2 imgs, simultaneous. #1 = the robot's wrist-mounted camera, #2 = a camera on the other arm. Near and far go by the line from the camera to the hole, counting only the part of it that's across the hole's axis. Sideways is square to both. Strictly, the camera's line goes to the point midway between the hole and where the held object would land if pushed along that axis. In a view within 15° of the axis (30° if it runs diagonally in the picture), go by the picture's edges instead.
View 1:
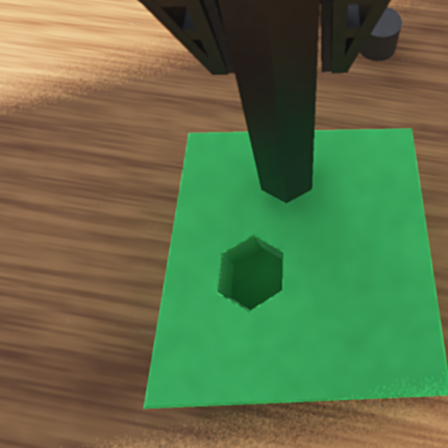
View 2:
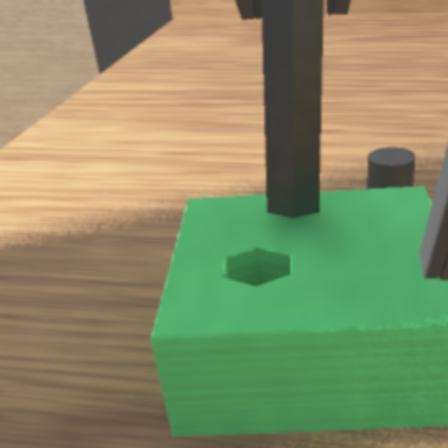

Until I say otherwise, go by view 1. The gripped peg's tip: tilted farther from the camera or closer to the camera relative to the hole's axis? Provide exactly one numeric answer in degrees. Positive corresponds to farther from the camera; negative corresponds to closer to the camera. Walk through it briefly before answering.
If it were straight, the gripped peg would be seen about 23° from end-on
It's seen about 26° from end-on
Its rear end leans 26 - 23 = 3° farther from the camera, so its tip points closer to the camera
Final answer: -3

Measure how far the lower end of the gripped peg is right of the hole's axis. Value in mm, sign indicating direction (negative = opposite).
22.7

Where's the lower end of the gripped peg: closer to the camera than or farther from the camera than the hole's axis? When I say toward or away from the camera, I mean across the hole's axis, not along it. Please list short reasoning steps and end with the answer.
View 1: tip at (287, 176), hole at (251, 271)
View 2: tip at (293, 207), hole at (257, 265)
Let g be the gap along the axis, d the offset away from view 1's camera, and s the offset to the right in view 1
s ≈ 22.7 mm
In view 1 it looks 11.5 mm out along the axis: 0.23 g + 0.9 d - 0.38 s = 11.5
In view 2 it looks 17.3 mm out along the axis: 0.87 g + 0.46 d + 0.18 s = 17.3
Solving: g = 3.9 mm, d = 21.4 mm
Final answer: farther
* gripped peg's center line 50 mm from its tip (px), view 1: (278, 77)
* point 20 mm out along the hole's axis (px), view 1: (237, 259)
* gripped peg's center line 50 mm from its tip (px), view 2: (292, 31)
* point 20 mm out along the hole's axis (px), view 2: (251, 200)
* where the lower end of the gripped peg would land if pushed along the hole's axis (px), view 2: (293, 218)
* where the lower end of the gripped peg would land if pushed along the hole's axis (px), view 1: (288, 180)

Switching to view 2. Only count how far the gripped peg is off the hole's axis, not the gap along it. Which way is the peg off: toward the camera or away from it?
Away from the camera, 28.8 mm.

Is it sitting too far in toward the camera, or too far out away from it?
Too far out away from it
